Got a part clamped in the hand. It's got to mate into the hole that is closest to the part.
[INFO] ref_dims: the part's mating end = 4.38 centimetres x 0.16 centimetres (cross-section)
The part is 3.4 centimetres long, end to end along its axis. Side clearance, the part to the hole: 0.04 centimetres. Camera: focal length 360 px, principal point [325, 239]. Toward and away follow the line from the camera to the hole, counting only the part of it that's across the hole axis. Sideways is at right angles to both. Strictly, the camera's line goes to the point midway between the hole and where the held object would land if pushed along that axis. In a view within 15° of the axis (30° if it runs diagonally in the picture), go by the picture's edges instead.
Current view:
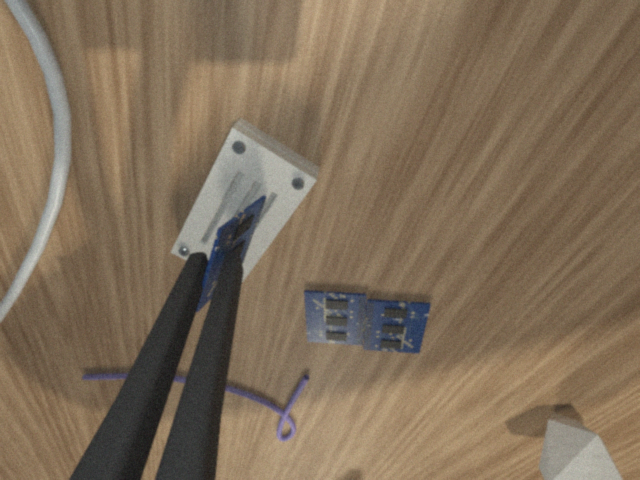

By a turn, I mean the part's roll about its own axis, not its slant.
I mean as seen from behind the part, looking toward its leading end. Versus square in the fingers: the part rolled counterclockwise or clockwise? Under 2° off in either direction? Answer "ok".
clockwise

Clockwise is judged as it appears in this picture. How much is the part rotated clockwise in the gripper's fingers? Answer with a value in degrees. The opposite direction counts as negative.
+24

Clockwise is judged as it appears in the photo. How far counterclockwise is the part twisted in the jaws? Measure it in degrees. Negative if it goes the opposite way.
-24

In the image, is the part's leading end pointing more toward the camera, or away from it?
away
